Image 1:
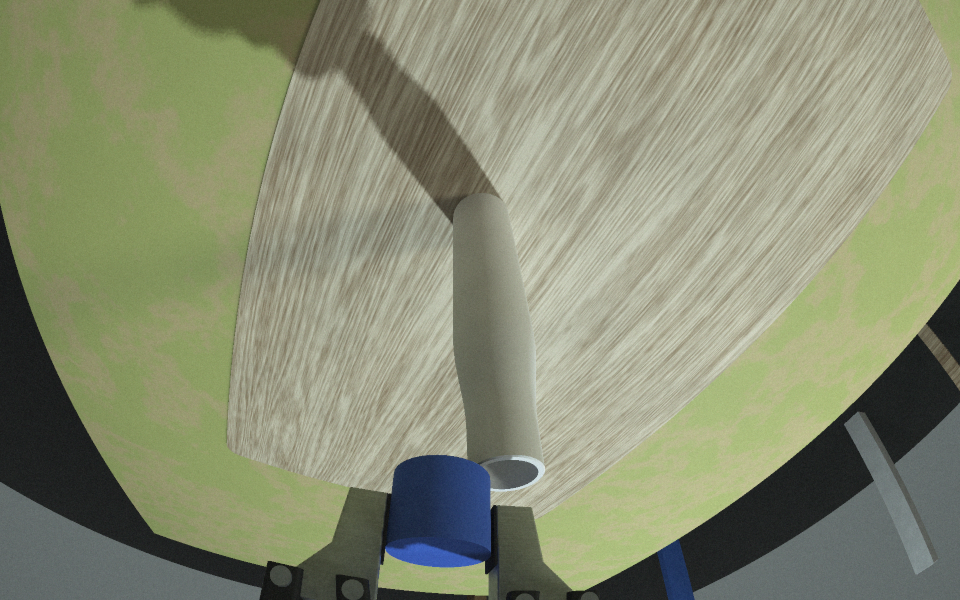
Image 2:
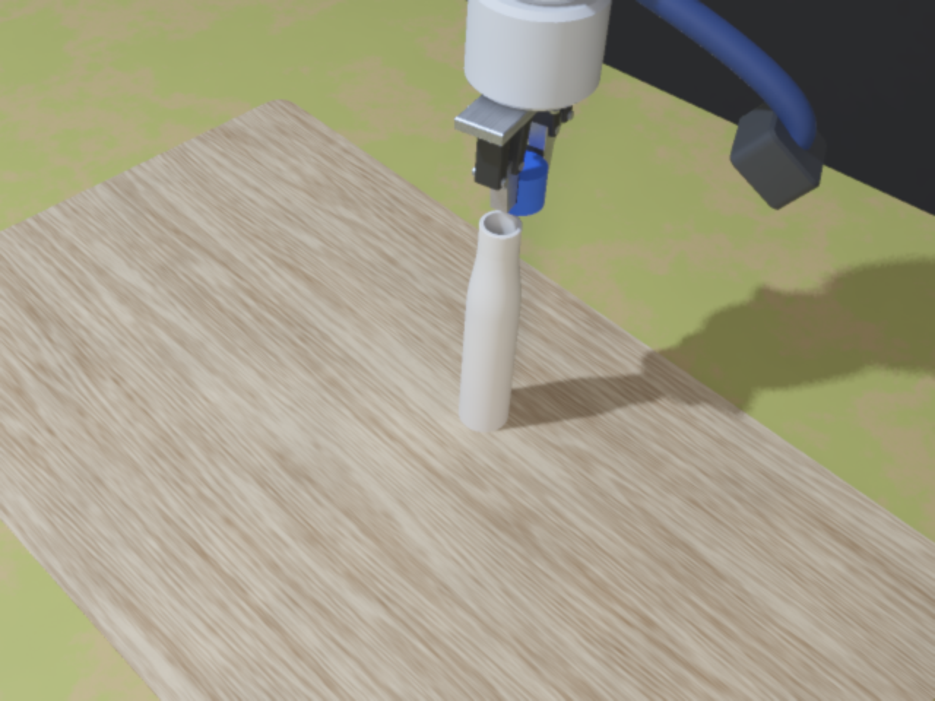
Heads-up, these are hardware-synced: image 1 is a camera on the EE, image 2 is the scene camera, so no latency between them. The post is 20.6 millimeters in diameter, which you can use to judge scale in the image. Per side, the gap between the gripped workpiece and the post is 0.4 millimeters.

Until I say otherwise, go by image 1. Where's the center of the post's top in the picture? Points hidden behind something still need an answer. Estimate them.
[506, 475]
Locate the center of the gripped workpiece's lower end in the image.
[441, 477]
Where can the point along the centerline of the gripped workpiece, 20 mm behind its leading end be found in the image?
[438, 551]
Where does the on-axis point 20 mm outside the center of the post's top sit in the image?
[513, 545]
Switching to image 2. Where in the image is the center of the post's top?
[501, 223]
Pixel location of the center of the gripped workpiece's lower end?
[519, 201]
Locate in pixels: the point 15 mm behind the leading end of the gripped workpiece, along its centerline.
[521, 175]
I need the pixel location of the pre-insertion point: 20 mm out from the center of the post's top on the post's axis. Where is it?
[504, 190]
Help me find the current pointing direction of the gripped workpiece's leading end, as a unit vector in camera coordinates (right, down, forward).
[-0.05, 0.73, 0.69]
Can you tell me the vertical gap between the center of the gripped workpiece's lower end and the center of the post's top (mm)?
2 mm
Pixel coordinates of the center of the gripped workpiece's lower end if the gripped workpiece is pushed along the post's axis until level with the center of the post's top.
[518, 204]
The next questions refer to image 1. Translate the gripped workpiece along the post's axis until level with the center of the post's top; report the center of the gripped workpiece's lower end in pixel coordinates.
[441, 470]
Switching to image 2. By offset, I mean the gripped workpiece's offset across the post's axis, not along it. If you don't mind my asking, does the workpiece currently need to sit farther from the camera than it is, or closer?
closer
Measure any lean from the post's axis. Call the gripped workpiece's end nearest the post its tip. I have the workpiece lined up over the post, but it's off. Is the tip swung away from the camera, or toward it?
Toward the camera.
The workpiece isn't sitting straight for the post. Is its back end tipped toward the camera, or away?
Away
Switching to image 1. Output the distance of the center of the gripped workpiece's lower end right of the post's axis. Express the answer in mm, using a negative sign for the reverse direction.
-17
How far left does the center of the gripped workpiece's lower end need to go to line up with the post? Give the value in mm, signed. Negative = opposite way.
-17
